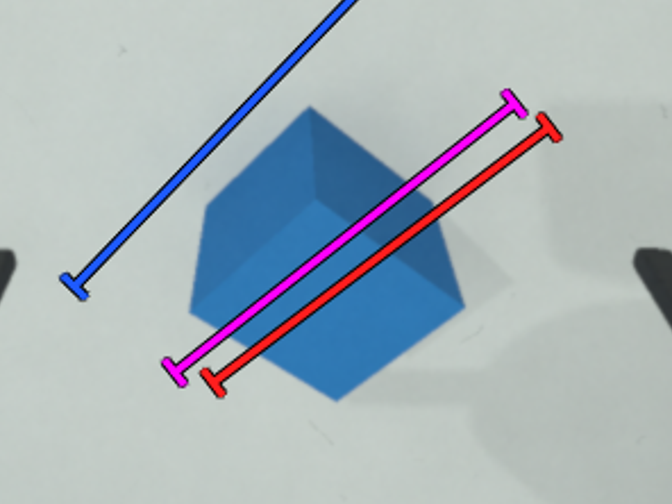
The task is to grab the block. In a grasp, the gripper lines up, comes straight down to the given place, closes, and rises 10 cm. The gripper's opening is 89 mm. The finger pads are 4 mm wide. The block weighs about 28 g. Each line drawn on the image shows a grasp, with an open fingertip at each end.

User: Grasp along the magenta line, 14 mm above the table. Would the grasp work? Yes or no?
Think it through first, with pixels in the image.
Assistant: Open fingertips: (174, 372) and (514, 103)
Way in: clear.
The fingers overlap it by 15 mm from their tips.
Width at the pads: 31 mm
Once gripped, the pads press on it head-on.
Weight: about 28 g
Center of mass: (322, 251), 1 mm horizontally from the middle of where it's gripped
The pads can hold that.
Answer: Yes
